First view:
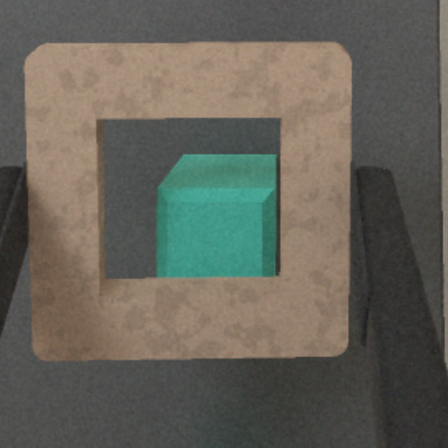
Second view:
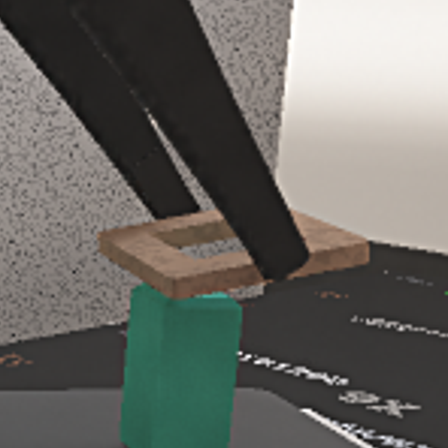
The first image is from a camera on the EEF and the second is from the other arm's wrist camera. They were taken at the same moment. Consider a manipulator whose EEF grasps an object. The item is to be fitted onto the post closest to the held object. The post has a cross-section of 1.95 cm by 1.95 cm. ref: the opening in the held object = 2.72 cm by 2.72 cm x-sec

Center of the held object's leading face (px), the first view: [192, 193]
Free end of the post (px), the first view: [214, 251]
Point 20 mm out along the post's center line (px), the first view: [203, 288]
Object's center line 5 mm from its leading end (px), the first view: [190, 206]
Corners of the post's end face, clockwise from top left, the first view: [167, 202], [262, 202], [262, 300], [166, 300]
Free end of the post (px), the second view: [186, 290]
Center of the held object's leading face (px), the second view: [225, 257]
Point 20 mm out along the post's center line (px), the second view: [194, 208]
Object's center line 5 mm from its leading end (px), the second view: [223, 237]
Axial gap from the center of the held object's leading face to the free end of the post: 8 mm
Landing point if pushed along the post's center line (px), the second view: [222, 287]
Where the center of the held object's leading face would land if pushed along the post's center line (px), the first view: [197, 184]
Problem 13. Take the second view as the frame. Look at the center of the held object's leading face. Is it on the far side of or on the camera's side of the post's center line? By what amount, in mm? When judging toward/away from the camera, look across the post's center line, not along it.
Far side, 7 mm
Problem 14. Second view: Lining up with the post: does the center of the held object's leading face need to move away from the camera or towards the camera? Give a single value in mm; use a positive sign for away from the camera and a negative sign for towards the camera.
-7
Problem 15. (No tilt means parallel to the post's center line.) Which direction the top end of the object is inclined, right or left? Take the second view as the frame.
It is inclined to the left.
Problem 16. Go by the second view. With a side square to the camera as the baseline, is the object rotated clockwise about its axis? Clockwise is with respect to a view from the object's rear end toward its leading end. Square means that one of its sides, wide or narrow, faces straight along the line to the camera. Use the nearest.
No
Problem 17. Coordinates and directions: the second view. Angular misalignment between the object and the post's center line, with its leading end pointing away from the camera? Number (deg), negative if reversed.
7
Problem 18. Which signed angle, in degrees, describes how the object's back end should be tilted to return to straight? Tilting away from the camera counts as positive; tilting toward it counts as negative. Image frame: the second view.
+7°
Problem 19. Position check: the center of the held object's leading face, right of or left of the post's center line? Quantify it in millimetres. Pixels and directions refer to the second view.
Right, 8 mm
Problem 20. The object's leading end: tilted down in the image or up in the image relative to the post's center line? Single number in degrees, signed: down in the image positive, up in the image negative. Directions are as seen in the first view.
-11
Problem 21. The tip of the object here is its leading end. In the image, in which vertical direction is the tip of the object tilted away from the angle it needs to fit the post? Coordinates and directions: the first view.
Up
